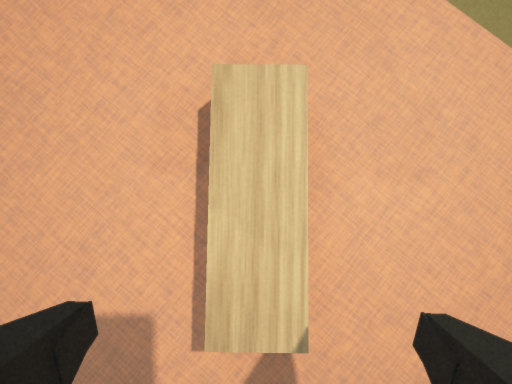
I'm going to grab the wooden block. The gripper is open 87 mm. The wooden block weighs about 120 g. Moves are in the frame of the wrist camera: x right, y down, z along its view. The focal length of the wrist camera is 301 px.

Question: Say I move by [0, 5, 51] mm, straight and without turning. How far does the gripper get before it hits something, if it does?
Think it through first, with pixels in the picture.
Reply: Path of the gripper's tip: [255, 323] to [256, 283]
Height above the table: 87 mm to 35 mm
Nothing is in the way.
Answer: All the way
